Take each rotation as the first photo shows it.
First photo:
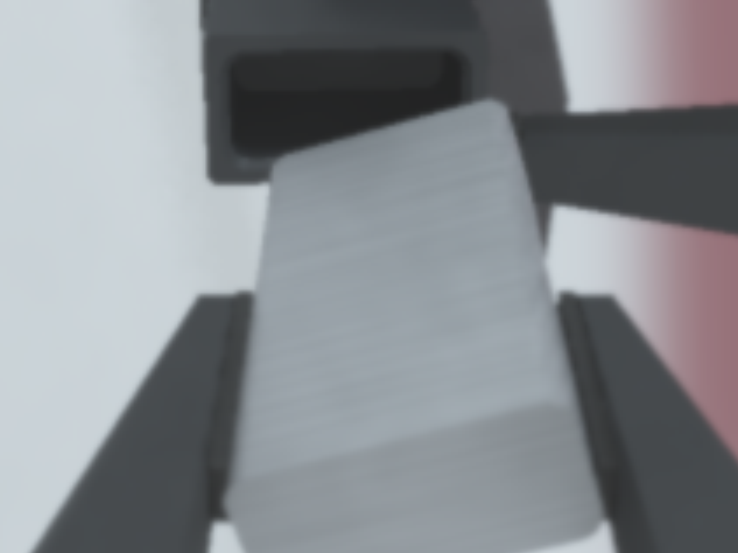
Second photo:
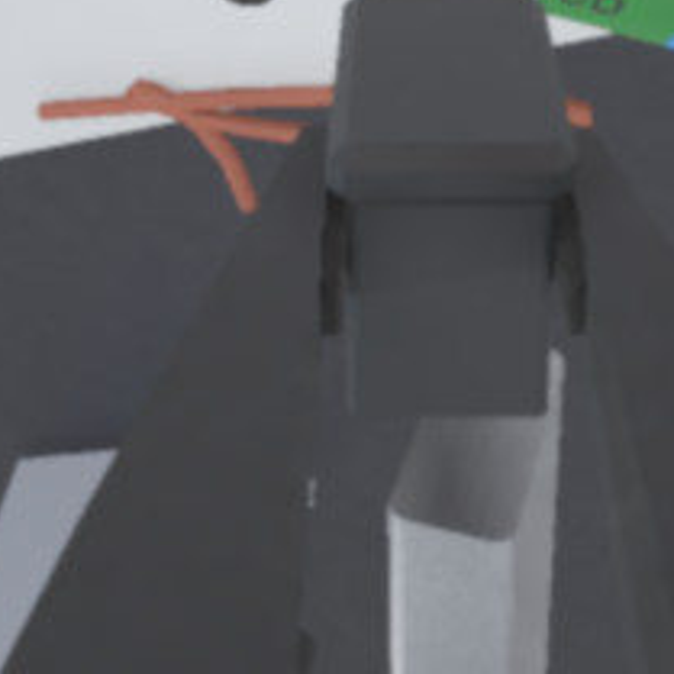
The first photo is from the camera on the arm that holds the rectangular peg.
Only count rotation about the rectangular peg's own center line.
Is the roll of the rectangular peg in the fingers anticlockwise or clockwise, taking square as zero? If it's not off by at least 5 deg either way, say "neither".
anticlockwise
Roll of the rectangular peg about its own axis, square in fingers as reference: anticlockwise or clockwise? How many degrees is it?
anticlockwise, 17 deg
